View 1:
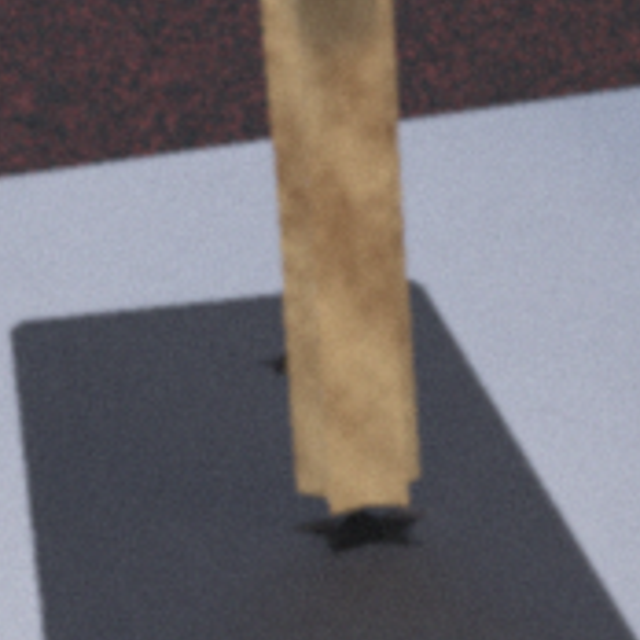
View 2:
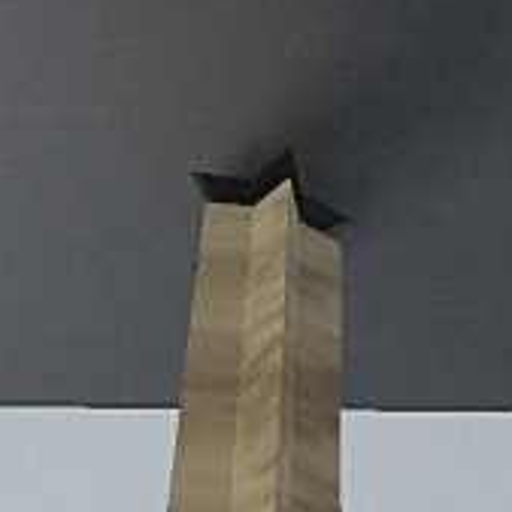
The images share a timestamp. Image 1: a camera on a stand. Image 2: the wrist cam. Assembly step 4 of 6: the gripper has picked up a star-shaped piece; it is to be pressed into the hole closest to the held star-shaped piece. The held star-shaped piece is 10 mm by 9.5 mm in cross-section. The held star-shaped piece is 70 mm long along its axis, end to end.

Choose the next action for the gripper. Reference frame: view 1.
It's lined up and straight, so slide it straight in.
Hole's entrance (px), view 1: (364, 527)
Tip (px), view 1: (361, 493)
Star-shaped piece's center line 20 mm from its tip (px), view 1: (346, 259)
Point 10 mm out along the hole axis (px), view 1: (356, 412)
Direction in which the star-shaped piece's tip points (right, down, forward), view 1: [0.06, 0.94, 0.33]
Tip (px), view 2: (266, 240)
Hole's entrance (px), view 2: (266, 222)
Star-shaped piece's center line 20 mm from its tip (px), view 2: (257, 383)
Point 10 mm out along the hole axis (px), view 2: (263, 287)
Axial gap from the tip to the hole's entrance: 2.9 mm
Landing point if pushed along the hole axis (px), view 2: (267, 222)
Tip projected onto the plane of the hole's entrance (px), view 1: (364, 526)
